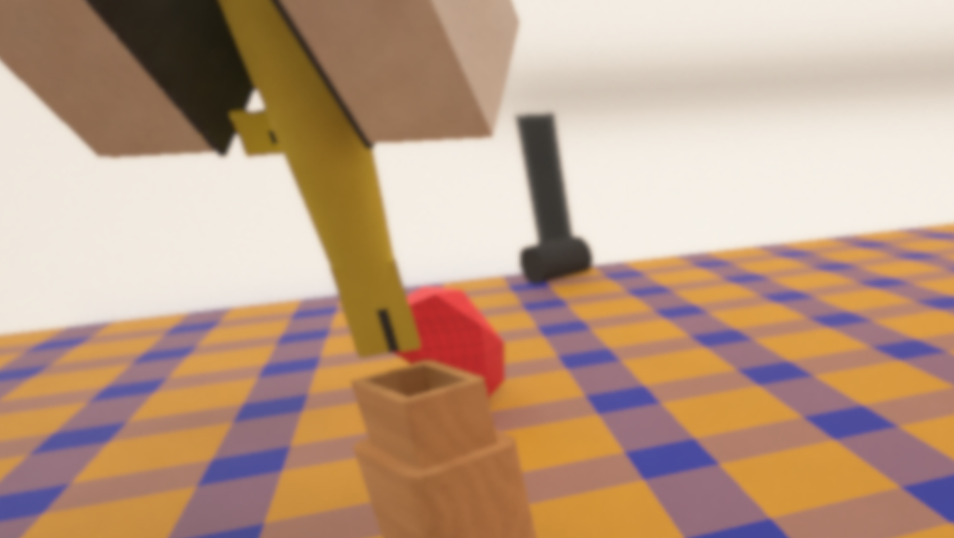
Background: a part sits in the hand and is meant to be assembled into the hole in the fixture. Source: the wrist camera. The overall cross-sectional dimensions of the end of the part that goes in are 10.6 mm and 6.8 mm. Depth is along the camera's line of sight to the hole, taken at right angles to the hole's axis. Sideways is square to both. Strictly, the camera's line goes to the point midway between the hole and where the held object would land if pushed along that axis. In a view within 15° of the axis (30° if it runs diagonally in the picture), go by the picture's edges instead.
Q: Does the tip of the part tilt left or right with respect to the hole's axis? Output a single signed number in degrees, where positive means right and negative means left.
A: 1

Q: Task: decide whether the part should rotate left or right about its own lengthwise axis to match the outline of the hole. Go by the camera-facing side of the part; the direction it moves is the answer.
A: Right

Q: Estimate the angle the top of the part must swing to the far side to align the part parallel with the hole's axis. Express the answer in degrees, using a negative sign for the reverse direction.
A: -2

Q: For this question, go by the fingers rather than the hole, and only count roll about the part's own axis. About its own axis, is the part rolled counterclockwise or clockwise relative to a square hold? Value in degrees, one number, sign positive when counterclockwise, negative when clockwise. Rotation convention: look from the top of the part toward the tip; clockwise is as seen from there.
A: 31

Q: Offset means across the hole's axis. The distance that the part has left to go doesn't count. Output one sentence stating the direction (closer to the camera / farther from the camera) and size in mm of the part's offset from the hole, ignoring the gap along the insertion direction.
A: The part is 6.1 mm farther from the camera.

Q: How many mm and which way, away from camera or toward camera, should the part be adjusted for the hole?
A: 6.1 mm toward the camera.
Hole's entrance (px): [416, 379]
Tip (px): [387, 345]
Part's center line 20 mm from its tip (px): [332, 162]
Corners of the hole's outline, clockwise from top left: [365, 379], [423, 364], [469, 379], [408, 397]
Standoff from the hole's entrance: 3.1 mm
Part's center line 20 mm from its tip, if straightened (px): [335, 162]
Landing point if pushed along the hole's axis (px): [394, 370]
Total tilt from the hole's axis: 2 degrees
